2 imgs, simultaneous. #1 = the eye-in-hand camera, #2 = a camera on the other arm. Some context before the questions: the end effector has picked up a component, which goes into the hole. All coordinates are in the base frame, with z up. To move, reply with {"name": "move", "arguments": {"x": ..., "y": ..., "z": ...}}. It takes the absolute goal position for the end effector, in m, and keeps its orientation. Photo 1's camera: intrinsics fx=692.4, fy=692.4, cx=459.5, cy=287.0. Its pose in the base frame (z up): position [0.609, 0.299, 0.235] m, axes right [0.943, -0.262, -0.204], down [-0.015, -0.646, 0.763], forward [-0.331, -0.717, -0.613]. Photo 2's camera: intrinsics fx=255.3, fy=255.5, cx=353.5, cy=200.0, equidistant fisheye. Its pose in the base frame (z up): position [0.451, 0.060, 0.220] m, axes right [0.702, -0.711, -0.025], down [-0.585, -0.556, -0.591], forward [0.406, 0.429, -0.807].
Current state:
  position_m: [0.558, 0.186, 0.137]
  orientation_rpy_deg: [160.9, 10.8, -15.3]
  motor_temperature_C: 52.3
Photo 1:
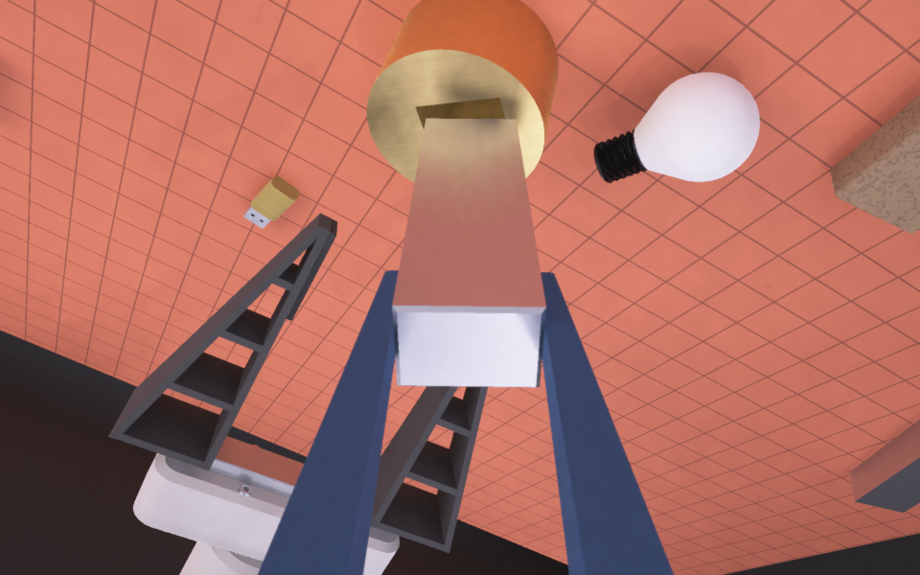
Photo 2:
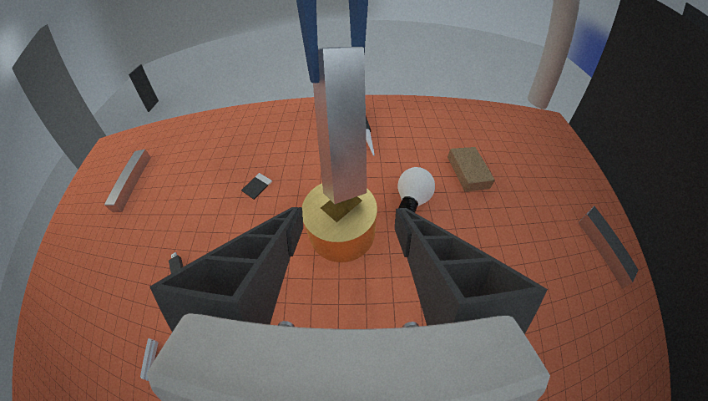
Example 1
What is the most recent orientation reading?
[160.9, 10.8, -15.3]
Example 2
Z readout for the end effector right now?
0.137 m
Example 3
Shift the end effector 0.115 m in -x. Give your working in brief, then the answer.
Now at [0.558, 0.186, 0.137]
Move by [-0.115, 0.000, 0.000]
x: 0.558 - 0.115 = 0.443
y: 0.186 + 0.000 = 0.186
z: 0.137 + 0.000 = 0.137
Answer: {"name": "move", "arguments": {"x": 0.443, "y": 0.186, "z": 0.137}}
